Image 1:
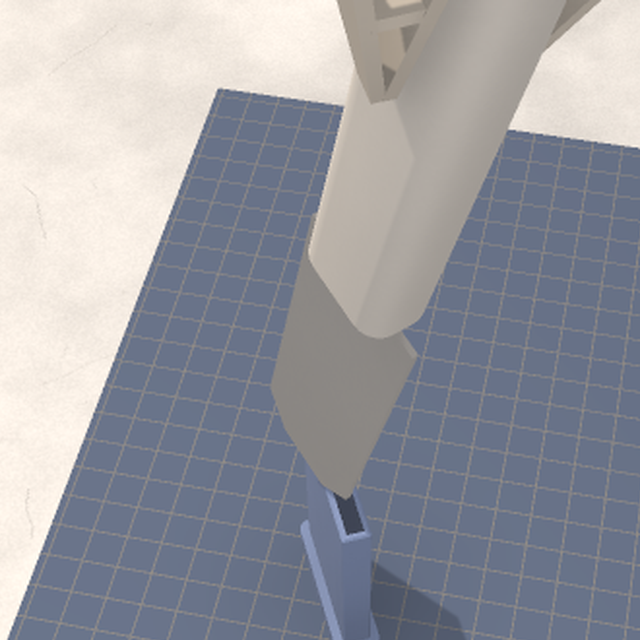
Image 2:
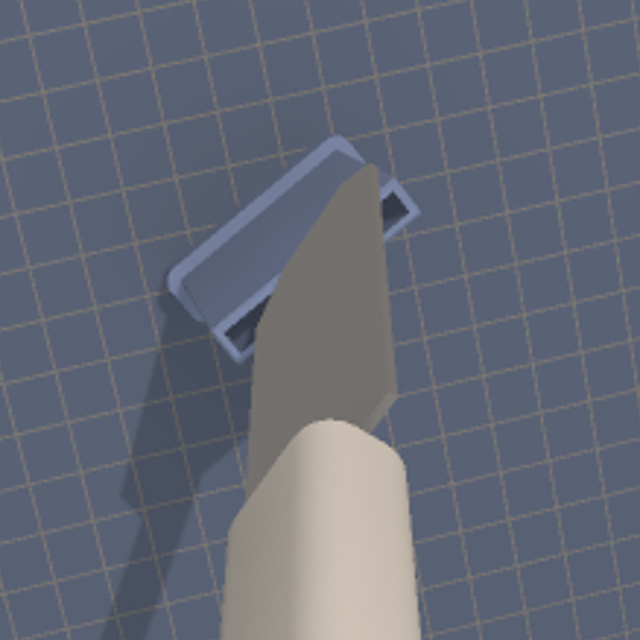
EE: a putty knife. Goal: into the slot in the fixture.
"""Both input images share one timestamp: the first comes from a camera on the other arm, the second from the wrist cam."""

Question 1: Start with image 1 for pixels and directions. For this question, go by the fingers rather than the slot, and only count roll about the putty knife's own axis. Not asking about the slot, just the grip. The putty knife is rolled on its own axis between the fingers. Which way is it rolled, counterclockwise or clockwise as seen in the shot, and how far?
Counterclockwise, 12°
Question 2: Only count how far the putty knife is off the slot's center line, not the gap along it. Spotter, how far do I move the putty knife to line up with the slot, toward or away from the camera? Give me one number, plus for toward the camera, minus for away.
+2.2 mm
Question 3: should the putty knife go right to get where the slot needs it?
yes
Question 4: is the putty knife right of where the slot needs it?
no
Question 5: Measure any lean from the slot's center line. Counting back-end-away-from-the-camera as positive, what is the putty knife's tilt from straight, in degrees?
-14 degrees
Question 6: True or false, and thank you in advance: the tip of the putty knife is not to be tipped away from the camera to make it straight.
True
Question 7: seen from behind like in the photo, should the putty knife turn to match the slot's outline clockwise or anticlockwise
clockwise
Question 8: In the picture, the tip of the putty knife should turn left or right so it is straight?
right
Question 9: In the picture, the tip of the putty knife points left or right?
left
